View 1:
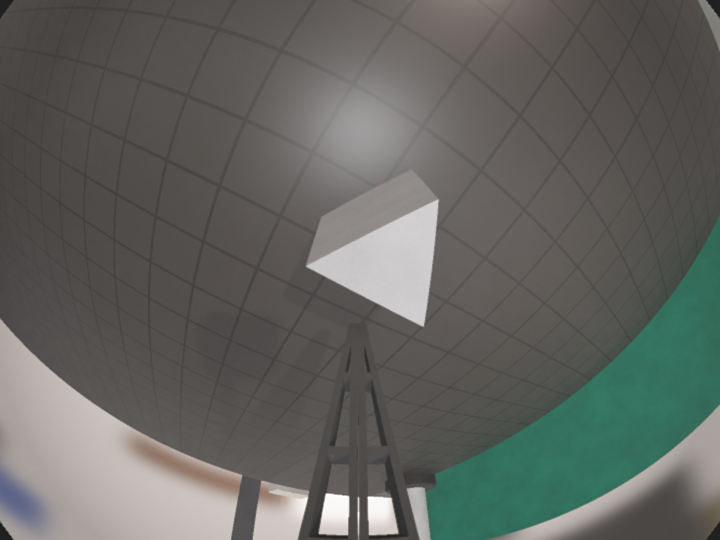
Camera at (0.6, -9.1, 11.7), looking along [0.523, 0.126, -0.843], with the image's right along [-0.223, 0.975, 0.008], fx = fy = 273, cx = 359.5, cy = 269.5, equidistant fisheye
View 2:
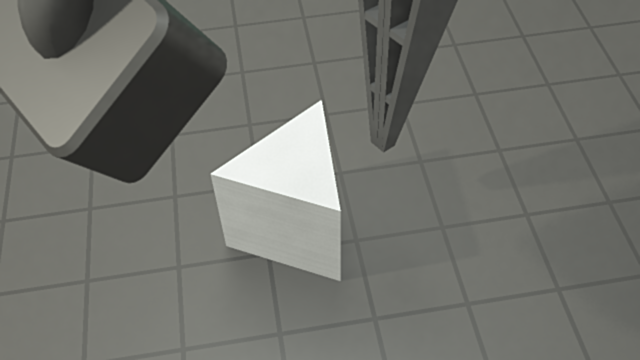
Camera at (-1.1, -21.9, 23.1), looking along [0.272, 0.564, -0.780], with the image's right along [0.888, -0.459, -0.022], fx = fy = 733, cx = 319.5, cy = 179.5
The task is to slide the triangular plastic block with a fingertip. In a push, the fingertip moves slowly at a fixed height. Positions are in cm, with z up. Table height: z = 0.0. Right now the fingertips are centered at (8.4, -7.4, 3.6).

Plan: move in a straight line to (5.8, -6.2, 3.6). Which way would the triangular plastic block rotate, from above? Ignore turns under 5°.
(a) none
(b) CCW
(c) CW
b

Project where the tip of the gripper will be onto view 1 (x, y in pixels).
(406, 282)

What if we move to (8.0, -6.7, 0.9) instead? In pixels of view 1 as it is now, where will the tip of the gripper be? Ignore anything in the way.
(374, 285)

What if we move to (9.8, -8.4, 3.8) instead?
(328, 350)

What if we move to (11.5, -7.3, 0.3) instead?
(346, 325)

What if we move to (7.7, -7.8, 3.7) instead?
(352, 314)

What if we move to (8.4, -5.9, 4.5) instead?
(395, 348)

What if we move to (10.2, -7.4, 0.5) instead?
(350, 310)

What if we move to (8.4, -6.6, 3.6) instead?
(377, 330)
